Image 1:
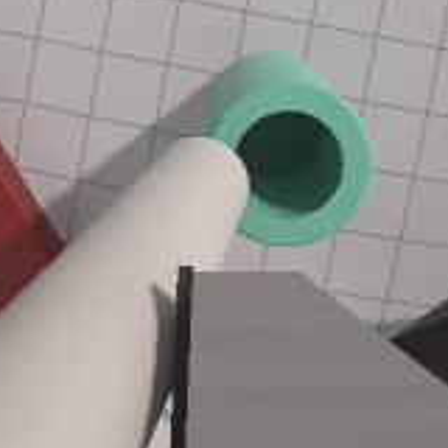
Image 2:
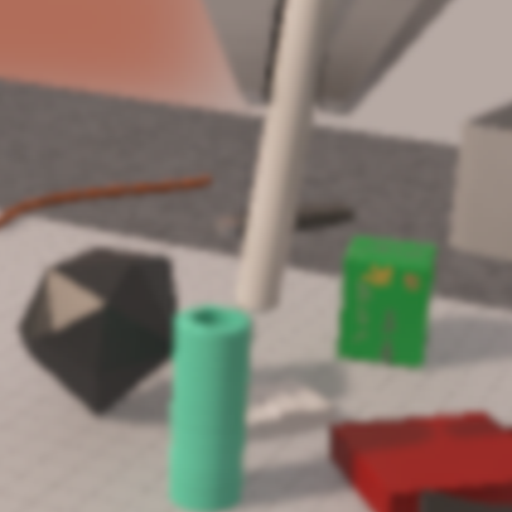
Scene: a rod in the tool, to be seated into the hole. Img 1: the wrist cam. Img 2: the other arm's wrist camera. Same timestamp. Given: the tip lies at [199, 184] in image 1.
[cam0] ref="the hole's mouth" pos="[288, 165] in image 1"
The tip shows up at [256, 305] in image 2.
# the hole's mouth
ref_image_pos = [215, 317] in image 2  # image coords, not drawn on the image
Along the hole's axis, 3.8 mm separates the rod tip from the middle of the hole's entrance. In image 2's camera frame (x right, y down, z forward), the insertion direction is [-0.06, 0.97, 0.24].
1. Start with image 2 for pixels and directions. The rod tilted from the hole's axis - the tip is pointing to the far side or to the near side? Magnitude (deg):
far side, 1°
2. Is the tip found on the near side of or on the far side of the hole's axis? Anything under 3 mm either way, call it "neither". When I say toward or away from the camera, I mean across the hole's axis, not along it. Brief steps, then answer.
Tip at [256, 305], hole at [215, 317]
Gap along the axis ≈ 3.8 mm
Pushed straight in, it lands at [255, 321]
Its miss has a component of 1.3 px to the near side
Scale that way ≈ 1.5 px/mm
Offset = 1.3 / 1.5 = 0.9 mm
So: neither
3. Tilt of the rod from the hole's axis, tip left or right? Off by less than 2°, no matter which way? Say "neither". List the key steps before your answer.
Tip at [256, 305]
50 mm back along its center line: [294, 96]
If it were straight, that would be at [270, 92]
The difference has a component of 23.5 px right
At about 4.52 px/mm, that's 23.5 / 4.52 = 5.2 mm
Its back end leans asin(5.2 / 50) = 6° that way, so its tip points left
So: left
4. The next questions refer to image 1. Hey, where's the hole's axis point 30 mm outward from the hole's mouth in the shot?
[314, 232]
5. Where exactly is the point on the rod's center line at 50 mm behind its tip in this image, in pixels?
[88, 352]
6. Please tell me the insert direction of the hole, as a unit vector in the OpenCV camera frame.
[0.00, 0.01, 1.00]
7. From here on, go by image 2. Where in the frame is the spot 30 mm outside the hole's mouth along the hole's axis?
[223, 192]
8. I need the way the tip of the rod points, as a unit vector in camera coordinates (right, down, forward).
[-0.17, 0.95, 0.26]
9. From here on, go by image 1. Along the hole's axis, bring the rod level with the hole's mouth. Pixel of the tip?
[200, 177]
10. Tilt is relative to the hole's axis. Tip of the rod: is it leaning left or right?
Right.
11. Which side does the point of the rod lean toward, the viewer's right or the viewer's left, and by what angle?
The viewer's right, 6°
